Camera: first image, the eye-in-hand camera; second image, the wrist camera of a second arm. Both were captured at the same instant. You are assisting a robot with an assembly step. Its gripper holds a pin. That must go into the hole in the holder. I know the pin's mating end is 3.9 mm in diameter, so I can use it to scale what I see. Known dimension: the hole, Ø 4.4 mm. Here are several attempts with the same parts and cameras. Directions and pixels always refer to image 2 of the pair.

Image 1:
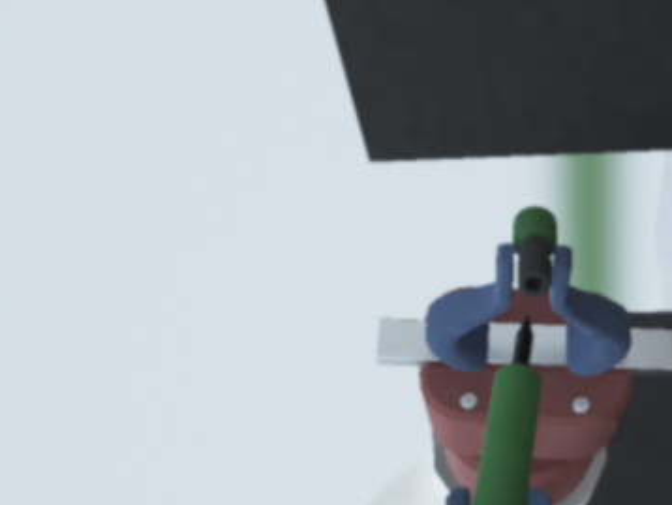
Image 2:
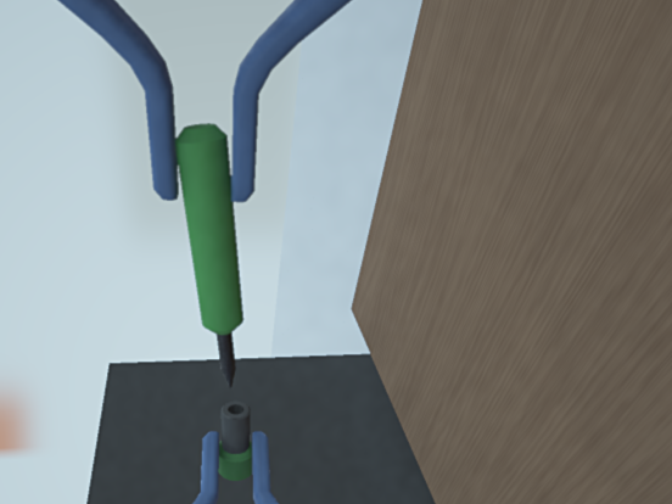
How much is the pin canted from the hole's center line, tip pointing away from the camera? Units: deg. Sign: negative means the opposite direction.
0
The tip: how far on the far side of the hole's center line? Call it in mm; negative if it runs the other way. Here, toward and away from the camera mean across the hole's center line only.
-2.0

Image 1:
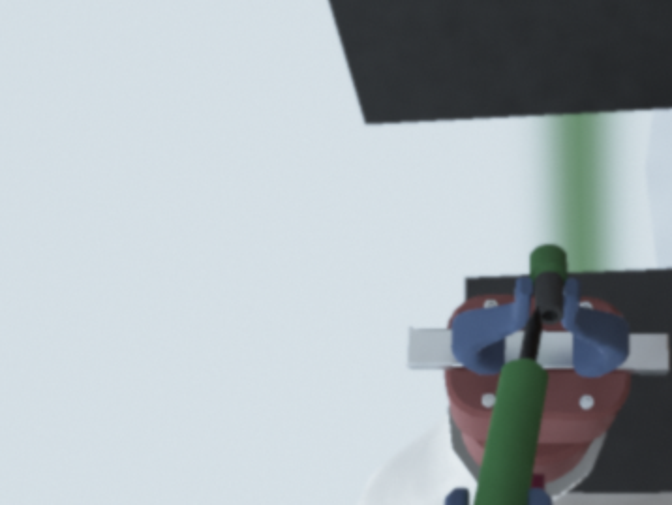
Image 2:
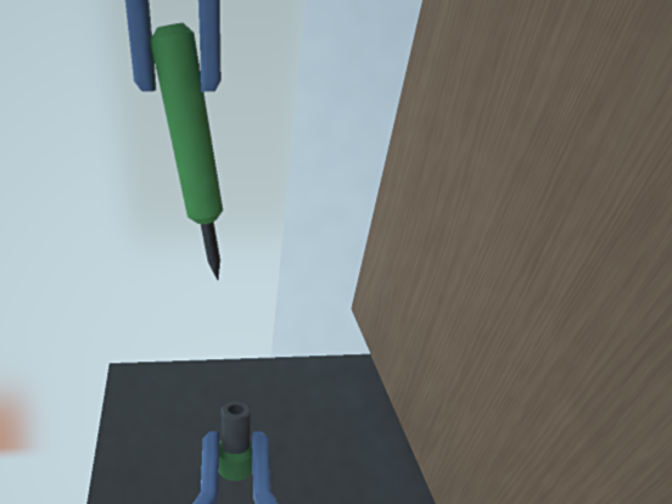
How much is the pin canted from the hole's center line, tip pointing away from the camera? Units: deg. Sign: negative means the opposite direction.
0
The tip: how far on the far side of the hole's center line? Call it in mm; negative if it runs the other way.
29.9

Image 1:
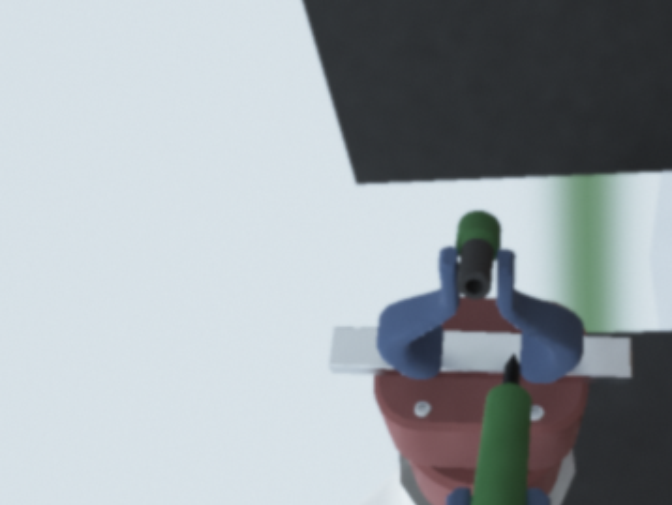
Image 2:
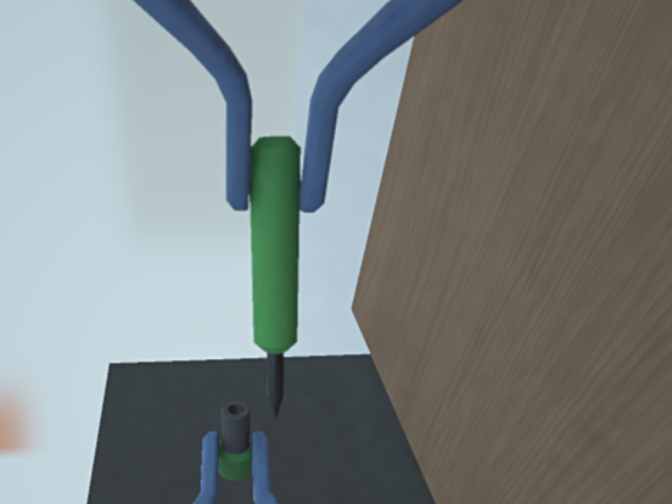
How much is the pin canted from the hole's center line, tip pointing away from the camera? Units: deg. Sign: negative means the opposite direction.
-12
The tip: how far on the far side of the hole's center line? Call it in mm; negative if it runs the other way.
-12.5

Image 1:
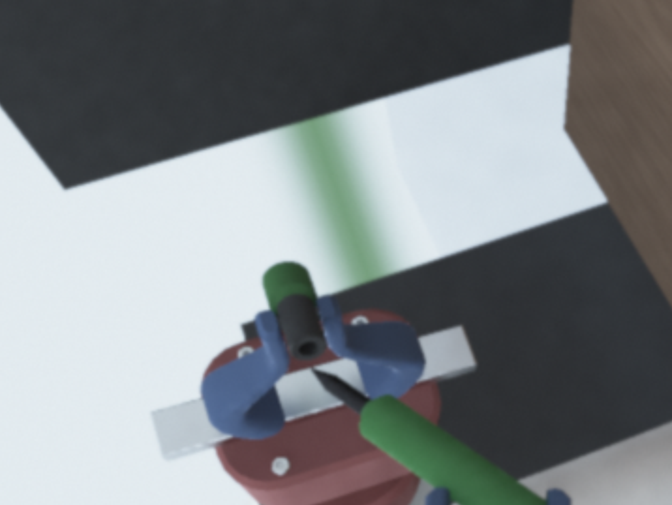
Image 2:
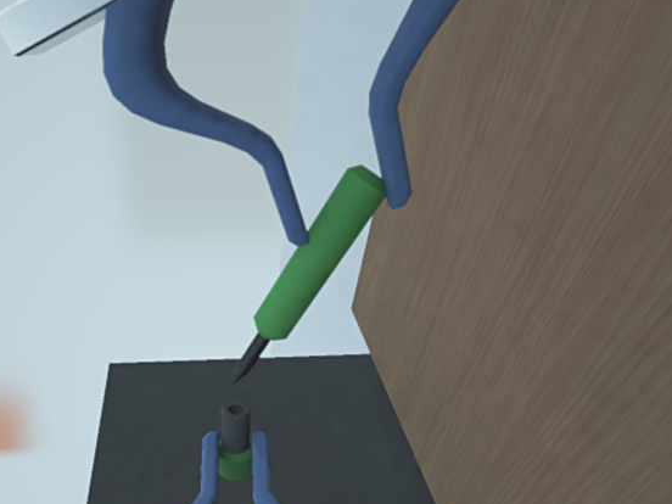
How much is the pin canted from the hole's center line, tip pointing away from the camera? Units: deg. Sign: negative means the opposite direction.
-2
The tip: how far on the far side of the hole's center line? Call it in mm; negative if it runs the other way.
1.9

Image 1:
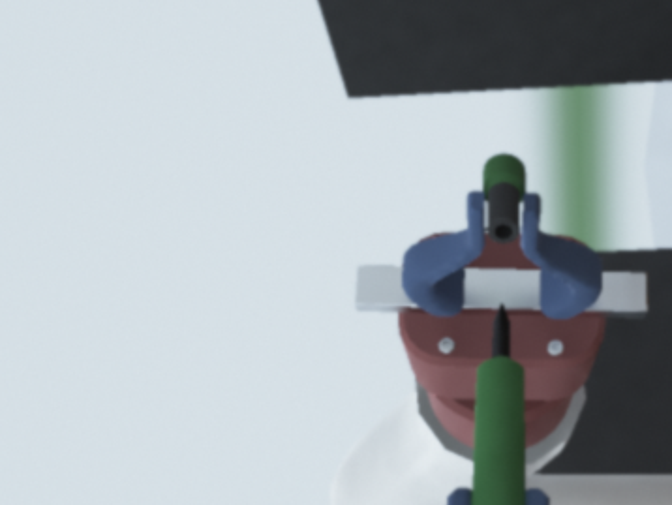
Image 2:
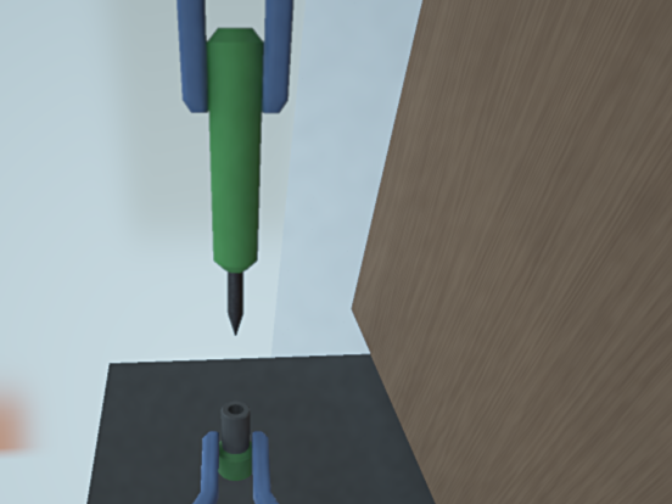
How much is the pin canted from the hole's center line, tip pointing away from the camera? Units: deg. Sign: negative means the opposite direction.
0
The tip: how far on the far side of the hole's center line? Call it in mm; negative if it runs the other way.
0.0
